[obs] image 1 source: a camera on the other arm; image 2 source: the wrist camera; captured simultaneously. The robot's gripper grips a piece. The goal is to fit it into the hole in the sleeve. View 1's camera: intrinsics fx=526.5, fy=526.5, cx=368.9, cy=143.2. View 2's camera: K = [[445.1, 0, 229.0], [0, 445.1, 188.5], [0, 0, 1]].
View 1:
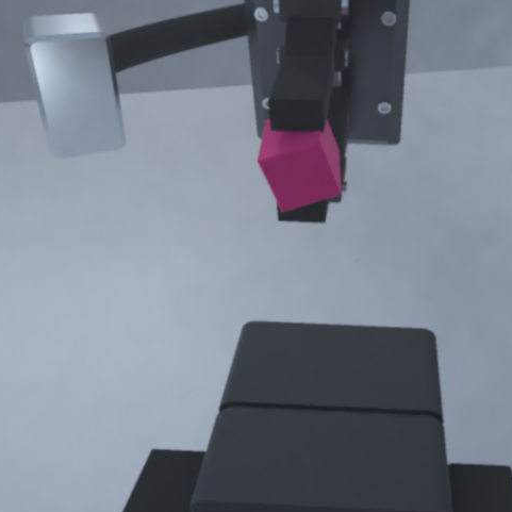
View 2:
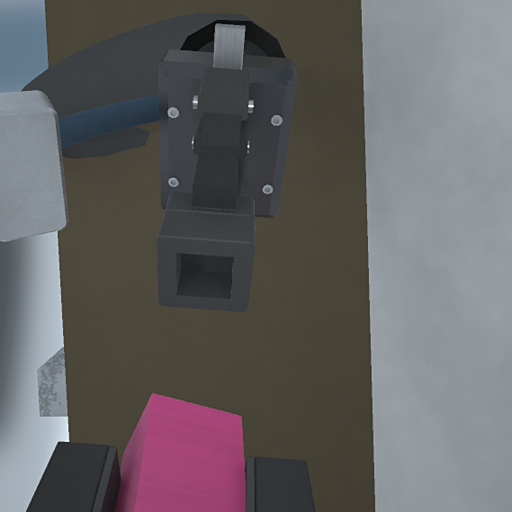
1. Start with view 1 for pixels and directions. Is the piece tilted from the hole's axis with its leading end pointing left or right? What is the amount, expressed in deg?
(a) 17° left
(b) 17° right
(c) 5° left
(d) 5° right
d
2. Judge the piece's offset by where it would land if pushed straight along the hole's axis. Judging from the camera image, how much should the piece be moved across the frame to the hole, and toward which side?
13.5 mm toward the right
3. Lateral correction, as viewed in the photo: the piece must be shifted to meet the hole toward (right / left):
Right
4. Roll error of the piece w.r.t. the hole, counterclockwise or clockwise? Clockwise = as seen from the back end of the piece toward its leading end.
clockwise
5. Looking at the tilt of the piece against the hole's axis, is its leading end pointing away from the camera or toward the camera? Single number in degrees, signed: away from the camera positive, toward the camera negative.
-4
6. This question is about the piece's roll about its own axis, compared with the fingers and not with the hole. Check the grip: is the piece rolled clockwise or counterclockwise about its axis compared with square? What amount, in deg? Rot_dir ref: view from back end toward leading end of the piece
clockwise, 19°
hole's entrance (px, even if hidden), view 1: (339, 382)
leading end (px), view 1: (299, 179)
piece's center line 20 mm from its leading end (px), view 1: (302, 140)
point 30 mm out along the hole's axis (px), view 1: (351, 246)
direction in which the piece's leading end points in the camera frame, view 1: [0.08, 0.47, -0.88]
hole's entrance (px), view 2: (204, 276)
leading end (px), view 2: (181, 431)
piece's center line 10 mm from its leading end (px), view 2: (177, 493)
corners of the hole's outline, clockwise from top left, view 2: (176, 252), (234, 257), (230, 299), (176, 295)
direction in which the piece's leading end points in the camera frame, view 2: [-0.03, -0.43, 0.90]
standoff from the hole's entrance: 52.9 mm
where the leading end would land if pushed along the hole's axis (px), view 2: (207, 239)
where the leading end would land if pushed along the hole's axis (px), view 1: (249, 380)
